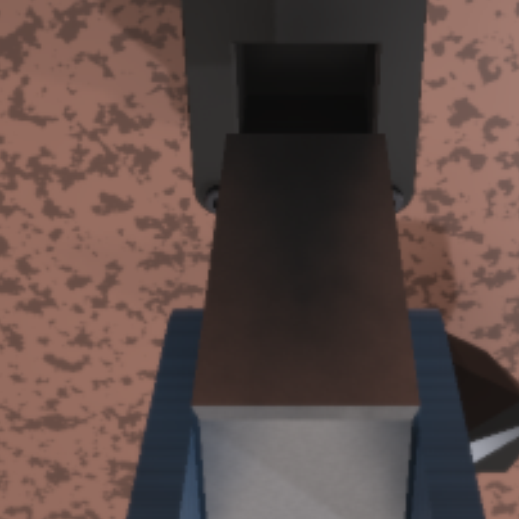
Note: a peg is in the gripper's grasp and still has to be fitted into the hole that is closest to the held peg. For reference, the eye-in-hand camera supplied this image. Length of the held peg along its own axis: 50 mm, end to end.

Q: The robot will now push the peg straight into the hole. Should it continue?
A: Yes. It's lined up and straight, so push it straight in.
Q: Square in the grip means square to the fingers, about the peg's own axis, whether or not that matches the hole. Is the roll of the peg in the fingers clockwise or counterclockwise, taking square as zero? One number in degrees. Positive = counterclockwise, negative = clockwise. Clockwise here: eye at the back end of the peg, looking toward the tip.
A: 0
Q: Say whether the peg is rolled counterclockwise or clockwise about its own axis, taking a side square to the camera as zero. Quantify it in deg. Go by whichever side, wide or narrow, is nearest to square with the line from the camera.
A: 0 deg
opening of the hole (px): (305, 104)
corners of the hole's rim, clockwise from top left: (235, 46), (376, 46), (371, 159), (239, 159)
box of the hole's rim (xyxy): [235, 46, 376, 159]
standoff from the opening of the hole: 25 mm
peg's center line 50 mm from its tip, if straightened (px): (305, 484)
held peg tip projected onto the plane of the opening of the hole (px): (305, 104)
